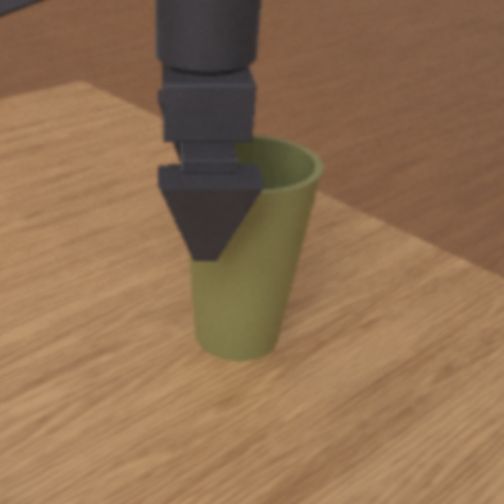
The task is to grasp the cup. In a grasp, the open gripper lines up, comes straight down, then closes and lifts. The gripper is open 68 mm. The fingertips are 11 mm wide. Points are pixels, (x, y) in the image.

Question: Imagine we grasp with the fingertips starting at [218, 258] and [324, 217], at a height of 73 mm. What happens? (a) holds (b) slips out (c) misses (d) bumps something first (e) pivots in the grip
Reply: a
